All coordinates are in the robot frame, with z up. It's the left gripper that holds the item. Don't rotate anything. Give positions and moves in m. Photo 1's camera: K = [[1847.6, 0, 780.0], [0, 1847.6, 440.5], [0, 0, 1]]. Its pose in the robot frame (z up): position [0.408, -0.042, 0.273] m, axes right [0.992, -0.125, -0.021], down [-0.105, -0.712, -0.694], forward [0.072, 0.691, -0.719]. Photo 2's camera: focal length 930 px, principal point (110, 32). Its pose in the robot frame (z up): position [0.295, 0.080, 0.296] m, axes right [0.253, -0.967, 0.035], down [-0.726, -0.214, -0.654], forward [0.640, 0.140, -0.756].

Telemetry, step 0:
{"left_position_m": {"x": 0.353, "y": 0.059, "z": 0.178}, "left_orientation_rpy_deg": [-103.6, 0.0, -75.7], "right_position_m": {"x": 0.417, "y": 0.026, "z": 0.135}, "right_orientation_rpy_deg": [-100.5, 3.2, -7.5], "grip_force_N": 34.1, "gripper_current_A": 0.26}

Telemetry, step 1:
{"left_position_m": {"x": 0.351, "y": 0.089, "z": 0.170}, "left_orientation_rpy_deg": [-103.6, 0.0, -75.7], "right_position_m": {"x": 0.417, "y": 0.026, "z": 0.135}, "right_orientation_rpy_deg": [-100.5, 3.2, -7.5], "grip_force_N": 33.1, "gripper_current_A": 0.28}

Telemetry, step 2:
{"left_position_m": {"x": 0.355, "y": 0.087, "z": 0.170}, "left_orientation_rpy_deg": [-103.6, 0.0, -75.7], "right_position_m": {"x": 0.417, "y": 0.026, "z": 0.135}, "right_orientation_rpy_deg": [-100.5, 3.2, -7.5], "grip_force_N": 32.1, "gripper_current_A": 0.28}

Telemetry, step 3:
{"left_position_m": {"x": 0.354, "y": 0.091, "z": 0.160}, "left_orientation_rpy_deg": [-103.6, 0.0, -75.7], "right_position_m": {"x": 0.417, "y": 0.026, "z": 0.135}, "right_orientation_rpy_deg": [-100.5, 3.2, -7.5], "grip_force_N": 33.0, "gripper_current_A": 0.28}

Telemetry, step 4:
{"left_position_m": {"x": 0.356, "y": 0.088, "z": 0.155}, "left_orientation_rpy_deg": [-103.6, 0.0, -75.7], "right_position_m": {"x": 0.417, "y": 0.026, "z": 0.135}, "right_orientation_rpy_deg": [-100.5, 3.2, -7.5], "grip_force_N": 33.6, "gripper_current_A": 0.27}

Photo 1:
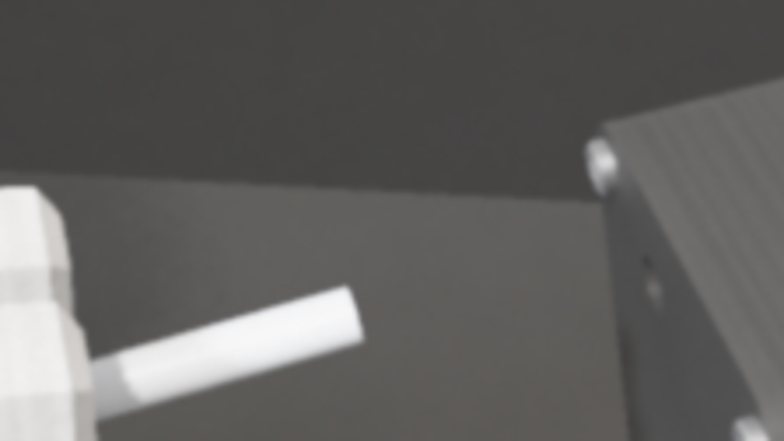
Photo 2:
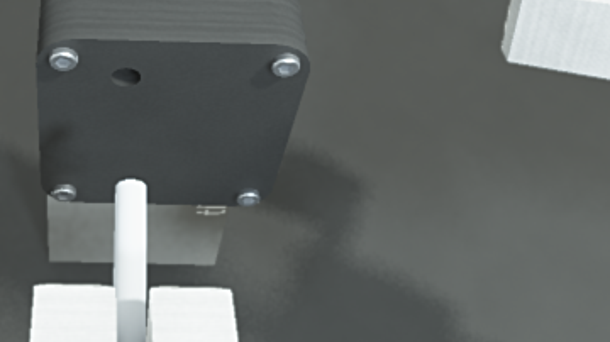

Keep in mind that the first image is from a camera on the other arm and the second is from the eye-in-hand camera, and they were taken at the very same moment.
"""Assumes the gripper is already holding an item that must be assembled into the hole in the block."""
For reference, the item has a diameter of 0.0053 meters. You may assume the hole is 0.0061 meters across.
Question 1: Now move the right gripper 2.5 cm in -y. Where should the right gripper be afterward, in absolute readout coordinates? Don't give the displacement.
{"x": 0.417, "y": 0.001, "z": 0.135}

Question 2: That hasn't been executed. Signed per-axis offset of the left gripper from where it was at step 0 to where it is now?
{"x": 0.003, "y": 0.029, "z": -0.023}
